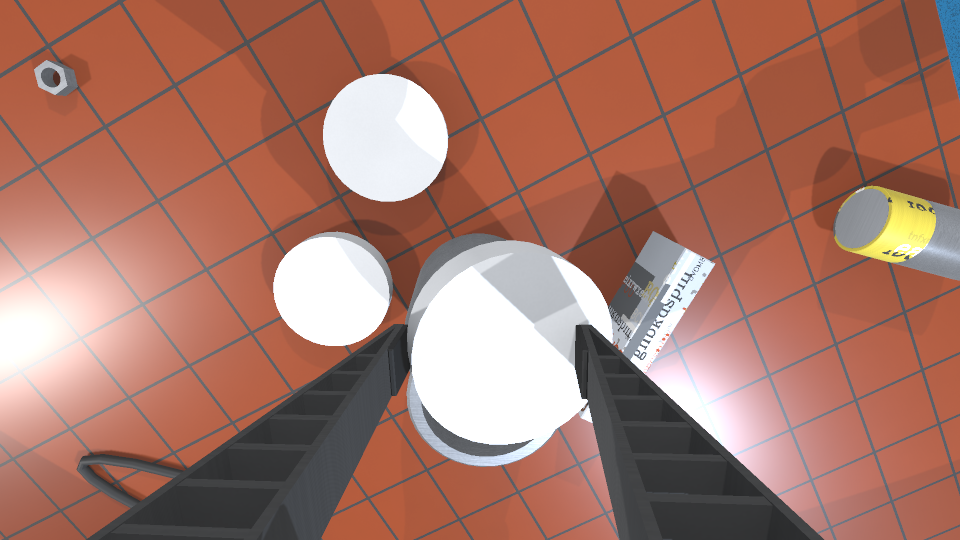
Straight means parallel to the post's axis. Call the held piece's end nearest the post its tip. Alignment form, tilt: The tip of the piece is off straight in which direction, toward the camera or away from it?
The tip is off straight by 3° toward the camera.
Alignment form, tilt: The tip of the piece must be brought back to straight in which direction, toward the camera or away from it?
The tip must be brought back 3° away from the camera.
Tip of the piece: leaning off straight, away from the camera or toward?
Toward
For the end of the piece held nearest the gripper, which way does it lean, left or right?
right
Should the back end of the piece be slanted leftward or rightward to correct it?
It should be slanted leftward.
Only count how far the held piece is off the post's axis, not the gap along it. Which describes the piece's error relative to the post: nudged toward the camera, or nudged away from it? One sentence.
It's nudged toward the camera.
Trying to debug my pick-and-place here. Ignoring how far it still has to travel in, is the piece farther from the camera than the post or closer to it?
Closer
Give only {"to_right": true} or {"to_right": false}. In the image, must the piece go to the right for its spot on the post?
{"to_right": false}
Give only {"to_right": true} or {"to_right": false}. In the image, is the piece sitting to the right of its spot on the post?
{"to_right": true}
